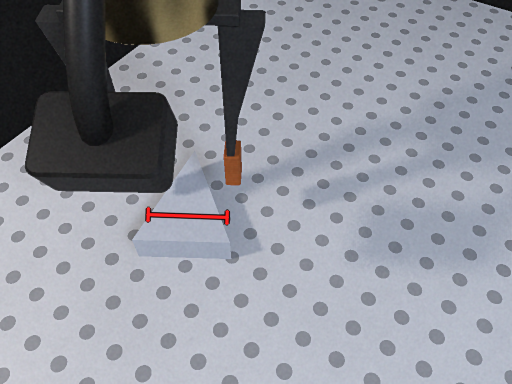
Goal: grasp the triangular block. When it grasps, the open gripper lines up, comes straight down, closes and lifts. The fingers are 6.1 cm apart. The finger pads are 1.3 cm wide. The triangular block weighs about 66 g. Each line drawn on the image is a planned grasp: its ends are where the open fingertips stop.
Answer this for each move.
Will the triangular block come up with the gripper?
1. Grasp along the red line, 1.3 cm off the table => Yes.
